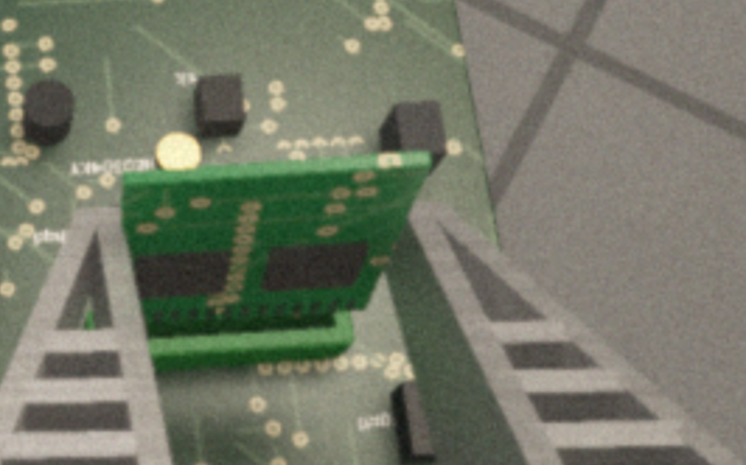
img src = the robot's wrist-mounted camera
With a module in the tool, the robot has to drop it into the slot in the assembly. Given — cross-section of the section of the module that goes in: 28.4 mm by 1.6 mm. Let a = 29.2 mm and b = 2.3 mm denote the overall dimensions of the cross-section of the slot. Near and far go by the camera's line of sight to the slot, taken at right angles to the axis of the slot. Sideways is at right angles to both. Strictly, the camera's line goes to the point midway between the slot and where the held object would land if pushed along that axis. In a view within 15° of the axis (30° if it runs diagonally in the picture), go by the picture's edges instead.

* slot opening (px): (220, 326)
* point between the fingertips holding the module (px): (253, 236)
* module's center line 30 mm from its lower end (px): (268, 196)
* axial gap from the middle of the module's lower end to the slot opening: 1.21 cm
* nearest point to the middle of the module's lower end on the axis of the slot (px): (239, 293)
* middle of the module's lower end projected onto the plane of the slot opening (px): (222, 343)

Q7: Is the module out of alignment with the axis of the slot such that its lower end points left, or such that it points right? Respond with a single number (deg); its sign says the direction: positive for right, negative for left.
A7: 6.6

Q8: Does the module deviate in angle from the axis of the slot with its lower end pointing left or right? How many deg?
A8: right, 6.6°

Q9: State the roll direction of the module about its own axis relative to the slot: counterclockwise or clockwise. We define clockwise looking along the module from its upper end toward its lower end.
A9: clockwise

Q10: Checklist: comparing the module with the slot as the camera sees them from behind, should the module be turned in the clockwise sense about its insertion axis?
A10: No

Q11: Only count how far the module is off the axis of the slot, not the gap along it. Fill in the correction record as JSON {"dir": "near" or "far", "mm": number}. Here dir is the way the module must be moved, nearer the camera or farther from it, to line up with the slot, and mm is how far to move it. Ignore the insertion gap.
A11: {"dir": "far", "mm": 1.9}

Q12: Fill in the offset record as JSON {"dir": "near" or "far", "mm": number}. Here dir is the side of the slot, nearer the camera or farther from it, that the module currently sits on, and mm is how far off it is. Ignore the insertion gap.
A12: {"dir": "near", "mm": 1.9}
